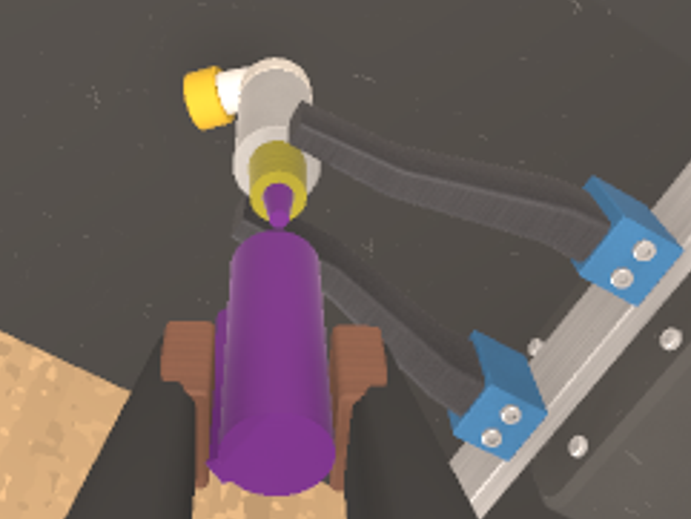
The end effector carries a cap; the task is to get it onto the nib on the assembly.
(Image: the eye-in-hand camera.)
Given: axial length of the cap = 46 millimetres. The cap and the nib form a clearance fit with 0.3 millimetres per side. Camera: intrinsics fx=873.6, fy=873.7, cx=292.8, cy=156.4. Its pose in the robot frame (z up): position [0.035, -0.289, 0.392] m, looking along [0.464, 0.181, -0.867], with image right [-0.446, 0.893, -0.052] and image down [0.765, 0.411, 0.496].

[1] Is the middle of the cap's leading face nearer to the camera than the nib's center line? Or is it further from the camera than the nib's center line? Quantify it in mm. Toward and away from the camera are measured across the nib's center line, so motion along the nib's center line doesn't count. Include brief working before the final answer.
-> Leading end at (275, 266), nib at (279, 219)
Gap along the axis ≈ 17.5 mm
Pushed straight on, it lands at (274, 224)
Its miss has a component of 4.7 px further from the camera
Scale that way ≈ 4.3 px/mm
Offset = 4.7 / 4.3 = 1.1 mm
Answer: 1.1 mm further

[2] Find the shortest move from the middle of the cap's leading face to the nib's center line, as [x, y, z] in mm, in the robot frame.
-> [-1.4, 0.4, -0.2]

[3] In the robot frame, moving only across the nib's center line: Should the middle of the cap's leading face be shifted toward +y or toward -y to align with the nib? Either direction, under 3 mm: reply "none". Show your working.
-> Move to the right ≈ 1.0 mm, along [-0.46, 0.89, -0.08]
Move further from the camera ≈ -1.1 mm, along [0.88, 0.46, 0.12]
y: 1.0 × 0.89 + -1.1 × 0.46 = 0.4 mm
Answer: none

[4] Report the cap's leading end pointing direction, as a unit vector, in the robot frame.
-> [0.05, -0.06, -1.00]

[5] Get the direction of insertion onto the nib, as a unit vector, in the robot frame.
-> [0.14, -0.02, -0.99]

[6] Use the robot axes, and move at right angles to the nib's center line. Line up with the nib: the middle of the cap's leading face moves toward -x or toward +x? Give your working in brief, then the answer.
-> Move to the right ≈ 1.0 mm, along [-0.46, 0.89, -0.08]
Move further from the camera ≈ -1.1 mm, along [0.88, 0.46, 0.12]
x: 1.0 × -0.46 + -1.1 × 0.88 = -1.4 mm
Answer: -x

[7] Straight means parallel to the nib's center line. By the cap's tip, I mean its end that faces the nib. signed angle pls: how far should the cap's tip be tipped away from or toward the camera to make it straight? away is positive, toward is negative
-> +6°

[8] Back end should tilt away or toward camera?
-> toward

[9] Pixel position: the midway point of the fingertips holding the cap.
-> (271, 369)

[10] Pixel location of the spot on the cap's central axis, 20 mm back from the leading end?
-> (275, 336)

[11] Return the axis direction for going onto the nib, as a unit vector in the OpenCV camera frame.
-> [-0.03, -0.39, 0.92]

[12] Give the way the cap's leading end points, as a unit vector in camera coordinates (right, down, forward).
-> [-0.02, -0.48, 0.88]

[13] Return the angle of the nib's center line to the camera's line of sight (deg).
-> 27

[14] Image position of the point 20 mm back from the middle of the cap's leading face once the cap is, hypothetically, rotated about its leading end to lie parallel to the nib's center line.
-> (276, 326)
